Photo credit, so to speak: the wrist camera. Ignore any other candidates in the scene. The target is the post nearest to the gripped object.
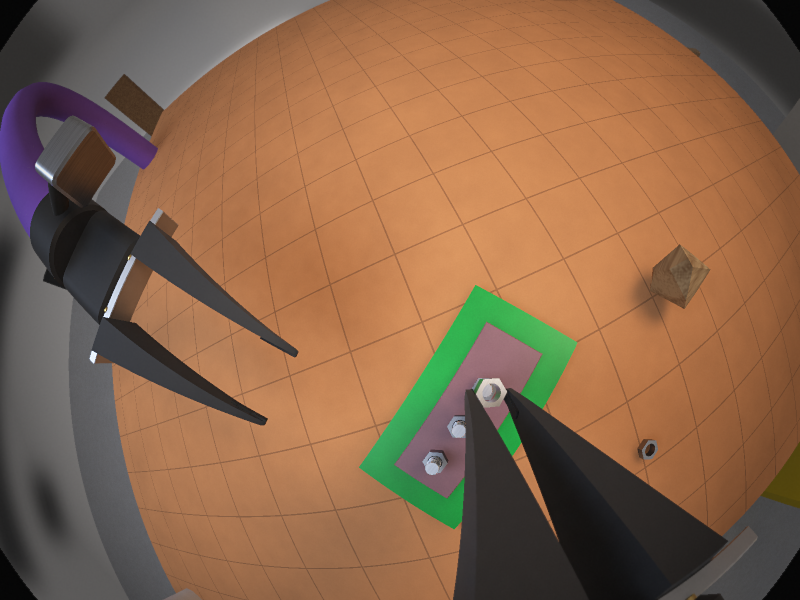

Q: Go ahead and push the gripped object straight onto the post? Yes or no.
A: No. Tilt the gripped object's rear end 14 deg left, pivoting on its leading end. Then slide it straight on.

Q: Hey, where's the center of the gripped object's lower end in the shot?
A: (487,391)

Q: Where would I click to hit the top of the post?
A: (485,390)

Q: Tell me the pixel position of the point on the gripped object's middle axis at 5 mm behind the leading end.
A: (490,392)

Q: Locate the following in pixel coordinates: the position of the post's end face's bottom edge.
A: (485,397)

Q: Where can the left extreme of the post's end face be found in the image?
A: (478,390)

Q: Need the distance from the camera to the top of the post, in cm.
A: 15.9 cm

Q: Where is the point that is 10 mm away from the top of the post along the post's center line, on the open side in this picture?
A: (486,391)

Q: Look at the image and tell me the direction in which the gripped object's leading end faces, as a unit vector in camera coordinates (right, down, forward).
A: [0.00, 0.23, 0.97]

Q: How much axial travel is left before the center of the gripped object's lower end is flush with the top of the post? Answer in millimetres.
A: Unclear from nearly end-on: probably 6 to 23 mm. A look from the side would help.

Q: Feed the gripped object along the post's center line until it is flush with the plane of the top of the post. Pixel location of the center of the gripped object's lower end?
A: (485,390)

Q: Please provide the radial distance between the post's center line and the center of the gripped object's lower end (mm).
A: 0.1 mm
